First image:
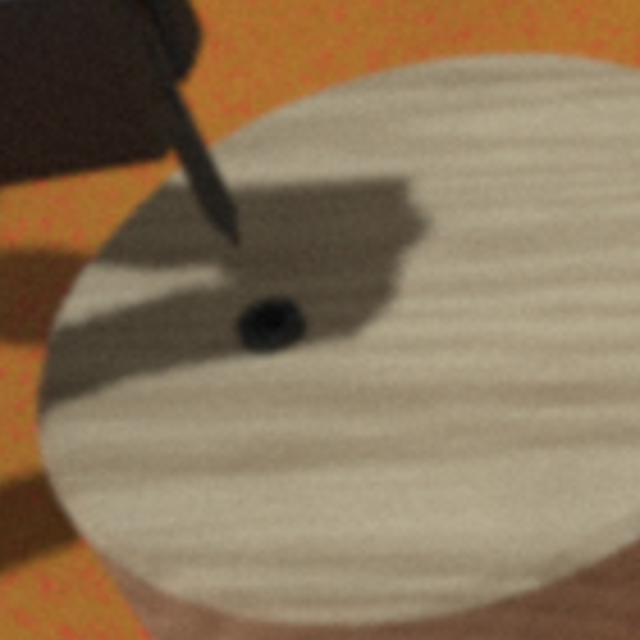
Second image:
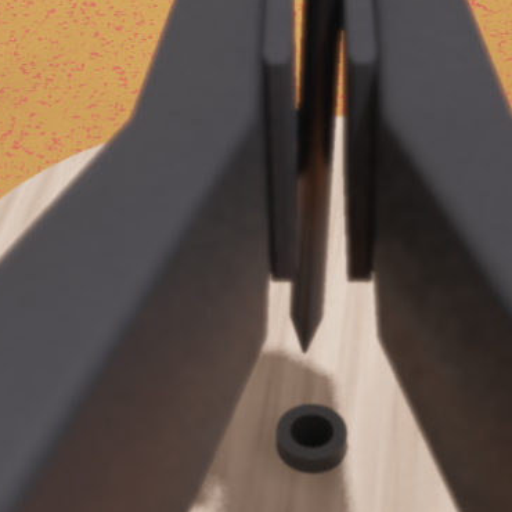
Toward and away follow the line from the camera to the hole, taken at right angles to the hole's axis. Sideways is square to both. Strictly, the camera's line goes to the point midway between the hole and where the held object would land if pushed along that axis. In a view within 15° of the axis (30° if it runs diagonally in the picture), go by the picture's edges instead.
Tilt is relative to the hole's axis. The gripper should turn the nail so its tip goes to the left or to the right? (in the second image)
So the tip goes to the right.
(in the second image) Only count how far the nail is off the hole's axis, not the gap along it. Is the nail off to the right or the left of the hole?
It's off to the left.
